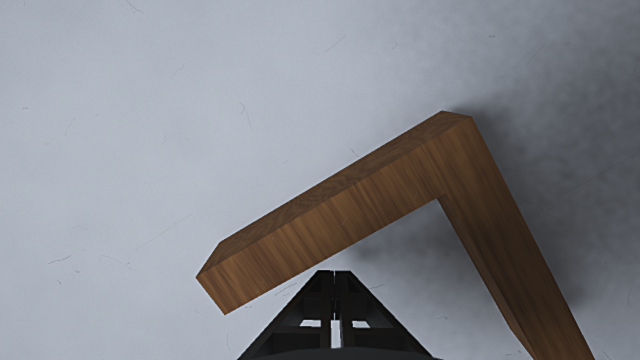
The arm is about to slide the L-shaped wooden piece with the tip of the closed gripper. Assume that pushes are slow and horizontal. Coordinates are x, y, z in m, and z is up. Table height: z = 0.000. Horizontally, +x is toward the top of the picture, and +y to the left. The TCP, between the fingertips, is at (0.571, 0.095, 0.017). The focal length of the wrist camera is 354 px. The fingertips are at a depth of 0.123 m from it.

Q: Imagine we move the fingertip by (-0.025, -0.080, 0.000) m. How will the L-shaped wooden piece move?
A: It slides, and turns counterclockwise by about 10° (seen from above).

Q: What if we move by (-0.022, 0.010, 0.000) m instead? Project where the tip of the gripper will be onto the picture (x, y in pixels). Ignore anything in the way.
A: (306, 335)

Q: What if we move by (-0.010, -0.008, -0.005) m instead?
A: (355, 297)

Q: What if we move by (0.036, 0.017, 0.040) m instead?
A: (258, 225)
